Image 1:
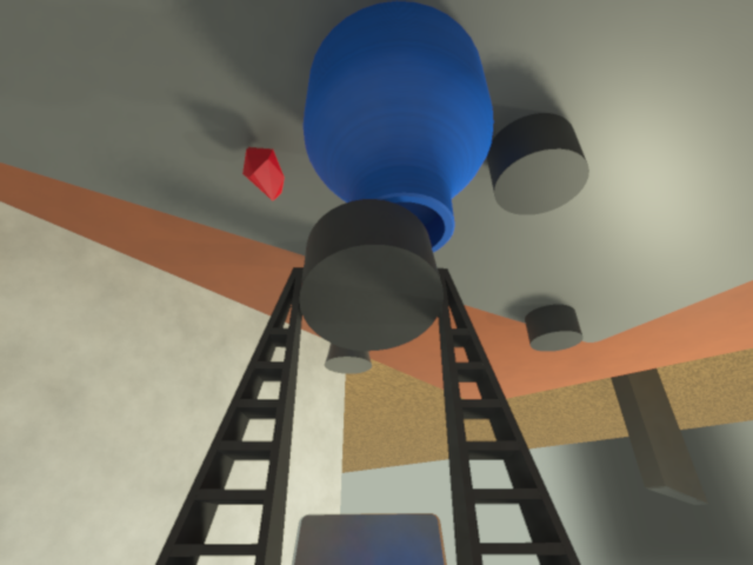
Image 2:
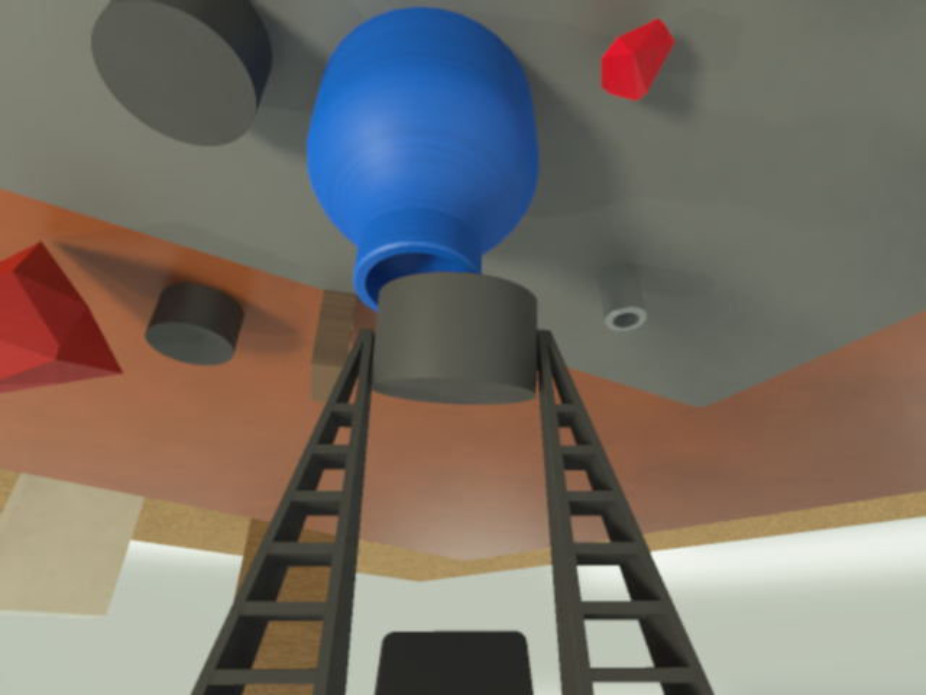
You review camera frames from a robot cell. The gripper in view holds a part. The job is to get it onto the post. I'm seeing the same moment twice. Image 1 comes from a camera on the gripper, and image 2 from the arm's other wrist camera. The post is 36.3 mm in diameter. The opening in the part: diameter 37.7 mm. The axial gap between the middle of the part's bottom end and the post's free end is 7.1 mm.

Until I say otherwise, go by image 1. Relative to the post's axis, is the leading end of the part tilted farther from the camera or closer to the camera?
Farther

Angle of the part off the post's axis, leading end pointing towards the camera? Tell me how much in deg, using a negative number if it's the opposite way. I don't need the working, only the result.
-18

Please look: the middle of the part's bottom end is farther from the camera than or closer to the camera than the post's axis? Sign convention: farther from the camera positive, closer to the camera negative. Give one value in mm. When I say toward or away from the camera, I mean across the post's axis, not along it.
3

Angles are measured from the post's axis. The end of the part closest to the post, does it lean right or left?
It leans left.

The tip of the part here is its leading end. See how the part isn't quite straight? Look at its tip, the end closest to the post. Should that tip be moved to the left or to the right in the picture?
Right
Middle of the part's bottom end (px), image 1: [368, 254]
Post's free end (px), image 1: [401, 231]
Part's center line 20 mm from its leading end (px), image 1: [371, 292]
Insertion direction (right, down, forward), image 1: [0.00, -0.85, 0.53]
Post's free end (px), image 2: [418, 288]
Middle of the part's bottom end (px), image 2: [458, 301]
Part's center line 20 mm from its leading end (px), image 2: [454, 374]
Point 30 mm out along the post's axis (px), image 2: [412, 382]
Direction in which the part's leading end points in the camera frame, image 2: [0.05, -0.97, 0.24]
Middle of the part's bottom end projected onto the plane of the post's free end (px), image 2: [458, 281]
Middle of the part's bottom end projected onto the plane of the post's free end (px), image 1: [368, 237]
